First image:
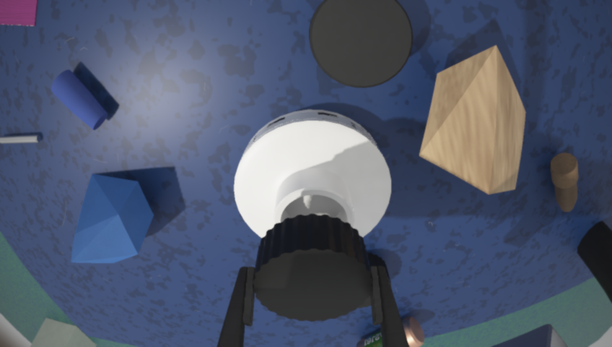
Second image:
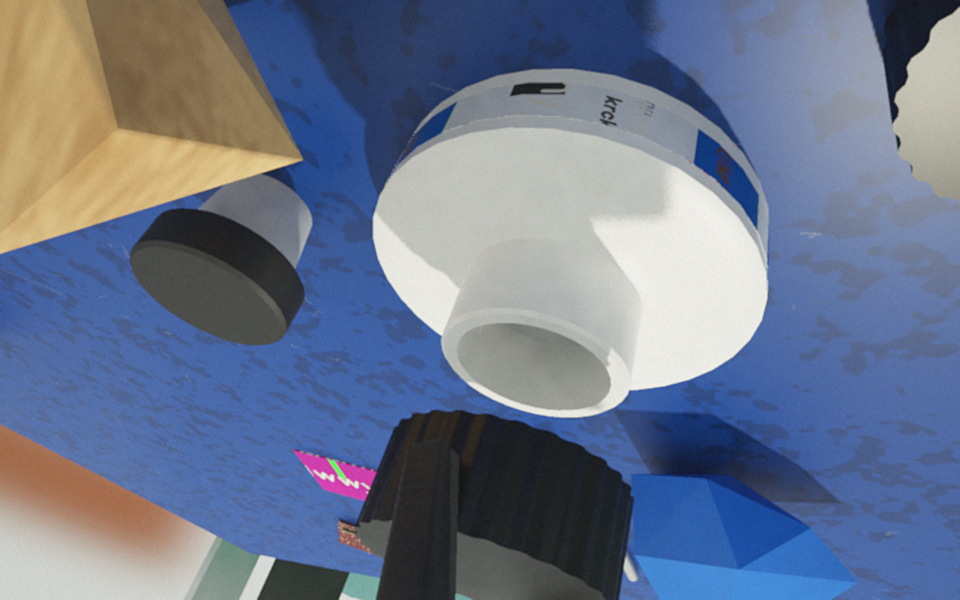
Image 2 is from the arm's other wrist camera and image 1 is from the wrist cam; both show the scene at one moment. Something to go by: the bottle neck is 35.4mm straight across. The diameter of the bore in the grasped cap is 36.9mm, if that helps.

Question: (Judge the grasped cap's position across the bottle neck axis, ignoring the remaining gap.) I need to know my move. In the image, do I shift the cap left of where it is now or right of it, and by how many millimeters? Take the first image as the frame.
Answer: Right of it, 1 mm
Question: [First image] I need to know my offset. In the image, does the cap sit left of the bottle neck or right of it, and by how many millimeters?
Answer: Left of it, 1 mm
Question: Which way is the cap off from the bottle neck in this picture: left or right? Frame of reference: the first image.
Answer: left
